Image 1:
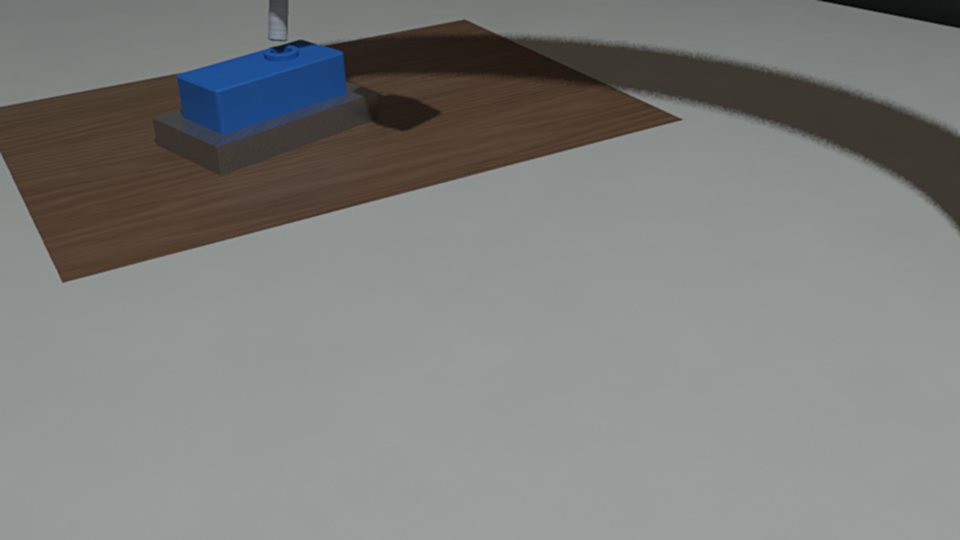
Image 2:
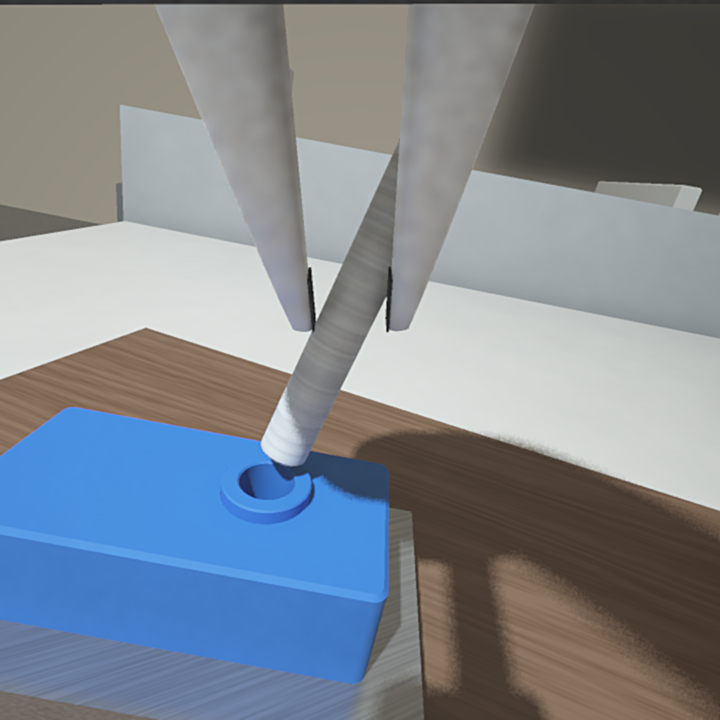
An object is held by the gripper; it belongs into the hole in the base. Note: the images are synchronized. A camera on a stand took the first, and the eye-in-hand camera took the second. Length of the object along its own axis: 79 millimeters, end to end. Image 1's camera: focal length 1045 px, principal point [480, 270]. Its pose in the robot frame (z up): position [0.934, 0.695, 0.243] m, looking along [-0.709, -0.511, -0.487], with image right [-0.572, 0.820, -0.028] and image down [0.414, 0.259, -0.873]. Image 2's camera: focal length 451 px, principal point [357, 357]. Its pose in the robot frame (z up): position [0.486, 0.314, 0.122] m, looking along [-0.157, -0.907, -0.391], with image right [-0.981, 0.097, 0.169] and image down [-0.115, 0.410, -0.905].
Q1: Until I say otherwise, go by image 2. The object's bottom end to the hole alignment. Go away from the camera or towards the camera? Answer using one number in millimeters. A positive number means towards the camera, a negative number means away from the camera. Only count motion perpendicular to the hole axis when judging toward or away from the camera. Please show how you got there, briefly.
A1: Image 2: tip at [282, 453], hole at [267, 479]
Image 1: tip at [277, 40], hole at [281, 50]
Let g be the gap along the axis, d the offset away from image 2's camera, and s the offset to the right in image 2
s ≈ 2.8 mm
In image 2 it looks 6.5 mm out along the axis: 0.77 g + 0.63 d - 0.01 s = 6.5
In image 1 it looks -1.2 mm across the axis (right is positive): -0.69 d + 0.73 s = -1.2
Solving: g = 4.6 mm, d = 4.7 mm
So: 4.7
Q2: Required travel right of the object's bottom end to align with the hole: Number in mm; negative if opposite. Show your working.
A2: Tip at [282, 453], hole at [267, 479]
Gap along the axis ≈ 4.5 mm
Pushed straight in, it lands at [280, 468]
Its miss has a component of 11.4 px right
Scale that way ≈ 4.07 px/mm
Offset = 11.4 / 4.07 = 2.8 mm
So: -2.8
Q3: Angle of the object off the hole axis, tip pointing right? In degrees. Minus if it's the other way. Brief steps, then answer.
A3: Tip at [282, 453]
50 mm back along its center line: [369, 270]
If it were straight, that would be at [307, 255]
The difference has a component of 65.2 px right
At about 4.66 px/mm, that's 65.2 / 4.66 = 14.0 mm
Its top leans asin(14.0 / 50) = 16° that way, so its tip points left
So: -16
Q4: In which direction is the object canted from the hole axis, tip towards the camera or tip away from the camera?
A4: towards
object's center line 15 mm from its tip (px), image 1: [278, 16]
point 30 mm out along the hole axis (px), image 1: [275, 2]
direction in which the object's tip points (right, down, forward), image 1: [-0.07, 0.97, 0.23]
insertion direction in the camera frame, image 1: [0.03, 0.87, 0.49]
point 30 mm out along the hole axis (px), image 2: [280, 369]
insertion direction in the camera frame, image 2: [-0.17, 0.90, 0.39]
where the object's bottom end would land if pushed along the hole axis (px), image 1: [278, 47]
